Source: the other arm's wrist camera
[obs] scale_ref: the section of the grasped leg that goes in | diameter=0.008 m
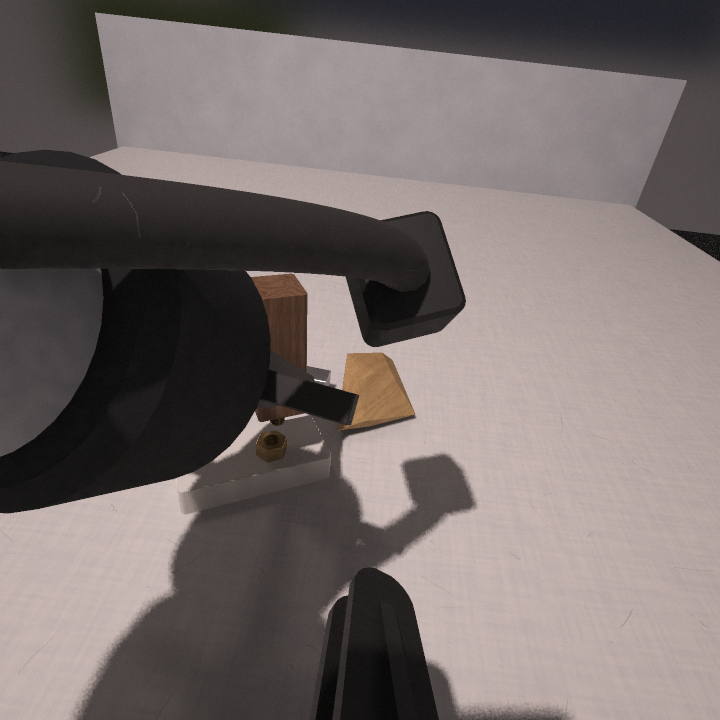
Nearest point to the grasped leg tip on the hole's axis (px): (271, 425)
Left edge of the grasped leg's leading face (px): (269, 421)
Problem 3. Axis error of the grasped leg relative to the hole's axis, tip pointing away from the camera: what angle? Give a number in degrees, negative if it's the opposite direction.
1.0
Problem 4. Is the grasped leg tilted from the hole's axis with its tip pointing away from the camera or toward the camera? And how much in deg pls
Away, 1.0°
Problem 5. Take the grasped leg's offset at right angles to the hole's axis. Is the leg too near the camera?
No
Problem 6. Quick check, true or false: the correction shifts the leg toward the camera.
True
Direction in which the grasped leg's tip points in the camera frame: [-0.09, 0.82, 0.56]
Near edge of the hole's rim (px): (271, 445)
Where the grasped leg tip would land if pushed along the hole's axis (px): (277, 435)
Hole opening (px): (271, 439)
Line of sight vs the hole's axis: 47.1°
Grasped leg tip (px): (277, 421)
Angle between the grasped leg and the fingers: 51.4°
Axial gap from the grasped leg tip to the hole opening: 10.1 mm
